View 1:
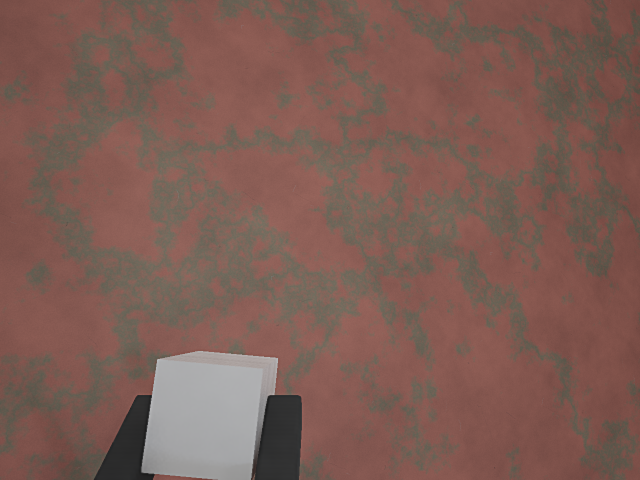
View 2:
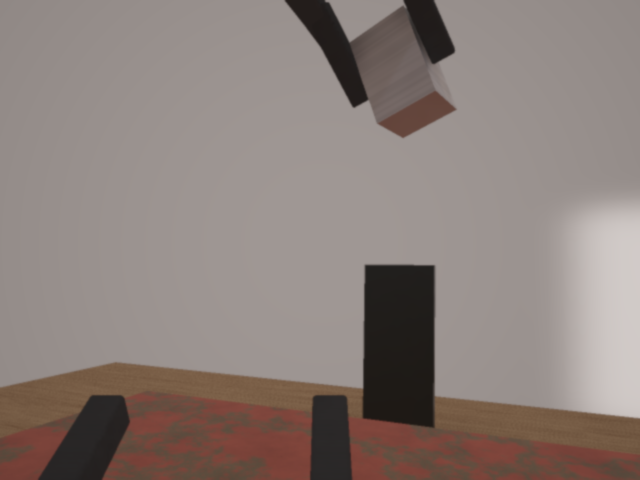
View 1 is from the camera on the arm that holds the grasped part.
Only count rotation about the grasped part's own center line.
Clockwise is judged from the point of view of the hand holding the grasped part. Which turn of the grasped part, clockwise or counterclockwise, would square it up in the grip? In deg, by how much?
counterclockwise, 5°
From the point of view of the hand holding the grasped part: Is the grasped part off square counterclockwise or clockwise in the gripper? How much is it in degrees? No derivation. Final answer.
clockwise, 5°
